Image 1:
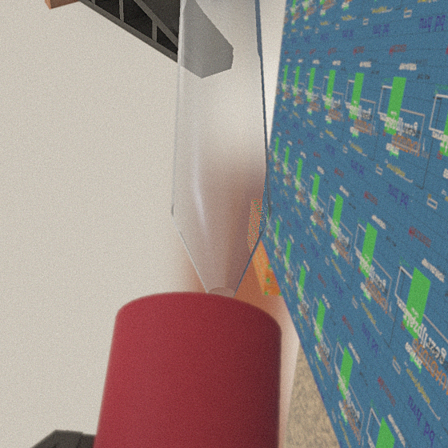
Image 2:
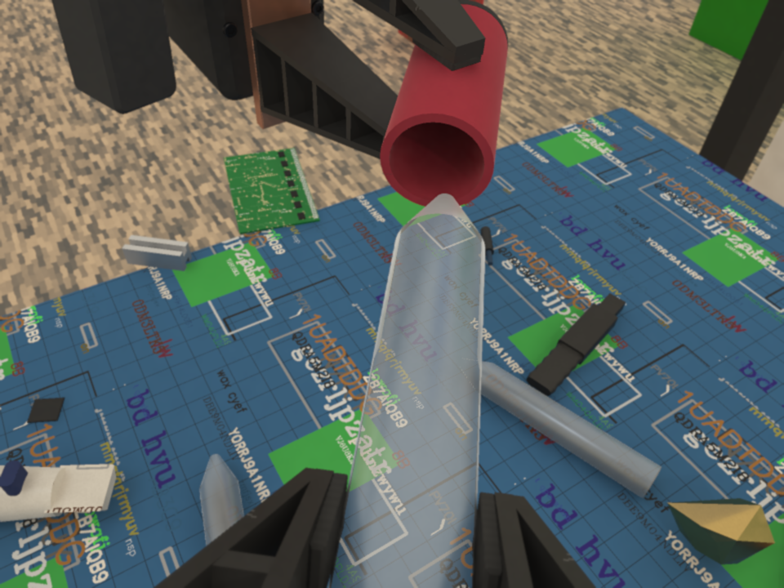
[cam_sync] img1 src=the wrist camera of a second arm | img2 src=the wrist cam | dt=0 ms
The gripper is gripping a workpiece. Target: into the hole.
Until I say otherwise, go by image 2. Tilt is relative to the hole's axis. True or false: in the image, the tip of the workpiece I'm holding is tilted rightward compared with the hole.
False
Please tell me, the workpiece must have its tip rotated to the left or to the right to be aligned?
To the right.
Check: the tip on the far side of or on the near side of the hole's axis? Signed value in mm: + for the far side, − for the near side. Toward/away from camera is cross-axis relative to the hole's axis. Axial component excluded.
3.3
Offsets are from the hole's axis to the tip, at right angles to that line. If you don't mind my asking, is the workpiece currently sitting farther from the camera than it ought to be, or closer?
farther
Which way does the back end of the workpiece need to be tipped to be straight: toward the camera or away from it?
The back end needs to be tipped away from the camera.
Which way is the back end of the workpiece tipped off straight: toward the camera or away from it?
The back end is tipped toward the camera.
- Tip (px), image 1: (221, 293)
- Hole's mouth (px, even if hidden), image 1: (197, 330)
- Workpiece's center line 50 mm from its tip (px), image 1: (220, 89)
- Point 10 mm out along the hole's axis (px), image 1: (203, 275)
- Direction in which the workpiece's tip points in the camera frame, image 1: [-0.03, 0.86, -0.51]
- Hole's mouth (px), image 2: (436, 164)
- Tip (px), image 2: (444, 202)
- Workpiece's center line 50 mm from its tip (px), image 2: (425, 377)
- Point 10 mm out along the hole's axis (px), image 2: (430, 191)
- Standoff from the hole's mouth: 8.7 mm
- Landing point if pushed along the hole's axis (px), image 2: (449, 178)
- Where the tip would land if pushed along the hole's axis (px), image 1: (217, 341)
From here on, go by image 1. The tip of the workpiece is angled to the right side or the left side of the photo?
It is angled to the right side.
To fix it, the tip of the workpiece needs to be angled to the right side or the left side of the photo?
It needs to be angled to the left side.
